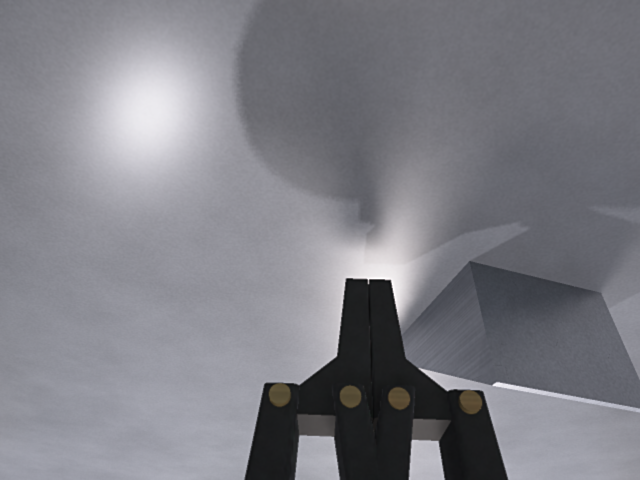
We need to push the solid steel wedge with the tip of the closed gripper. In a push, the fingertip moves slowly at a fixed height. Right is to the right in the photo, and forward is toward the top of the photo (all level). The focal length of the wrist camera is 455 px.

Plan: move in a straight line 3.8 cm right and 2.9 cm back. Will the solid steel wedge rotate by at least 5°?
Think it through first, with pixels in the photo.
The push goes from [366, 293] to [477, 348].
In the photo, it goes mostly right.
The center of mass is at [504, 348]. Projected to the push's height, it's at [502, 342].
The push's line passes below the center of mass.
Pushing right, below the center of mass, turns it counterclockwise.
Answer: Yes
